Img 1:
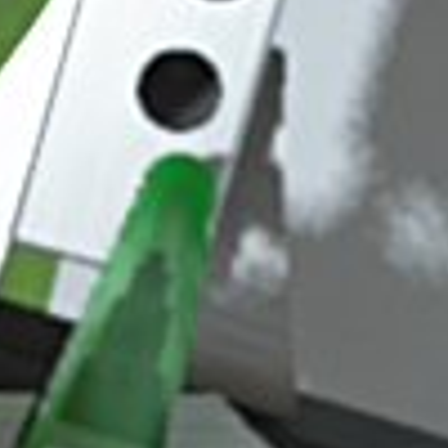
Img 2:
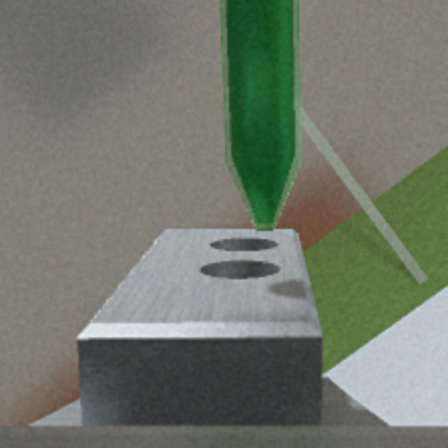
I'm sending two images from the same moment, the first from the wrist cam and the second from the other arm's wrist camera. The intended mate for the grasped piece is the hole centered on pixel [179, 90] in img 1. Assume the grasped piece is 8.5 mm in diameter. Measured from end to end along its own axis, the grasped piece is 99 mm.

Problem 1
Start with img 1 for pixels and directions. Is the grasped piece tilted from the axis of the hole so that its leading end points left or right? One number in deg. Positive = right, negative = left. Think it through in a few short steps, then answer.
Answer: Leading end at (183, 175)
50 mm back along its center line: (146, 293)
If it were straight, that would be at (160, 293)
The difference has a component of 13.6 px left
At about 12.18 px/mm, that's 13.6 / 12.18 = 1.1 mm
Its tail end leans asin(1.1 / 50) = 1° that way, so its leading end points right
Answer: 1
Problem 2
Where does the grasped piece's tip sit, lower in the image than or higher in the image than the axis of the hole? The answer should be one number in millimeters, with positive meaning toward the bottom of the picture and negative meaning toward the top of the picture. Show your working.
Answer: Leading end at (183, 175), hole at (179, 90)
Gap along the axis ≈ 6.6 mm
Pushed straight in, it lands at (185, 164)
Its miss has a component of 74.7 px toward the bottom of the picture
Scale that way ≈ 8.43 px/mm
Offset = 74.7 / 8.43 = 8.9 mm
Answer: 8.9
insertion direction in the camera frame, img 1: [-0.02, -0.17, 0.99]
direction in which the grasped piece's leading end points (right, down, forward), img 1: [0.01, -0.17, 0.99]
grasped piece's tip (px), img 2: (265, 229)
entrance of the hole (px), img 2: (240, 269)
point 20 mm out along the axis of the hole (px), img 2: (238, 109)
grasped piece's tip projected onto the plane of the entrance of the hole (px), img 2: (265, 285)
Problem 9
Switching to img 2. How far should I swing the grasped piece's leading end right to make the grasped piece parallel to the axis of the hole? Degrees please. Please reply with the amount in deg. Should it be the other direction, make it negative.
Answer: -1
